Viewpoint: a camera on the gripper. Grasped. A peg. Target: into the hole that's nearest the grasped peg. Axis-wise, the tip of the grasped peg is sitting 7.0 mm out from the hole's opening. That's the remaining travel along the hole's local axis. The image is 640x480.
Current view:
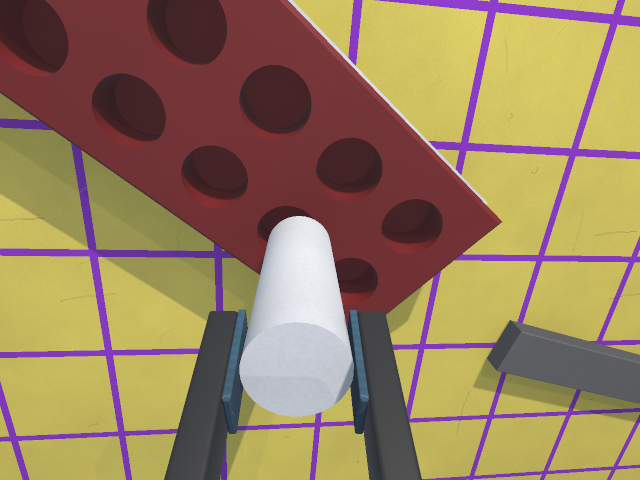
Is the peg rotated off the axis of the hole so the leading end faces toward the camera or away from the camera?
Away
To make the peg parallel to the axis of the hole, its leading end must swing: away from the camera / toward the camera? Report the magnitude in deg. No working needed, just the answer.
9 degrees toward
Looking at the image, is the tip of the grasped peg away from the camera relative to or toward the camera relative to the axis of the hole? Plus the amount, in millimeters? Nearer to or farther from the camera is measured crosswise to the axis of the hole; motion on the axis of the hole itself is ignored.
0.5 mm away
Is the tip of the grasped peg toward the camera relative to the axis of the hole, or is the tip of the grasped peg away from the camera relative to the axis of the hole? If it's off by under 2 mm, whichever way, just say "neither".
neither
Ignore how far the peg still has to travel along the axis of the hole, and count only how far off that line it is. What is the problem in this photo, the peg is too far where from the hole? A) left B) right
B
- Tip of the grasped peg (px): (299, 246)
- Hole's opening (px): (287, 233)
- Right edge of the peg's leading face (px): (330, 247)
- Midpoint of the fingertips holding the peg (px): (297, 326)
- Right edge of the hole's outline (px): (317, 235)
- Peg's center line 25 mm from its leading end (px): (298, 279)
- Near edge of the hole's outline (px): (288, 206)
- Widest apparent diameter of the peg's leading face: 63 px
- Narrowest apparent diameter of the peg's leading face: 58 px
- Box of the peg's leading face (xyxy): [267, 216, 330, 274]
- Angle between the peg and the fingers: 16 degrees
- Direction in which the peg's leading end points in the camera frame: [-0.02, -0.35, 0.94]
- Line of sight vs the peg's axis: 21 degrees
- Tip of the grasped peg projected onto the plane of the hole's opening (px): (299, 236)
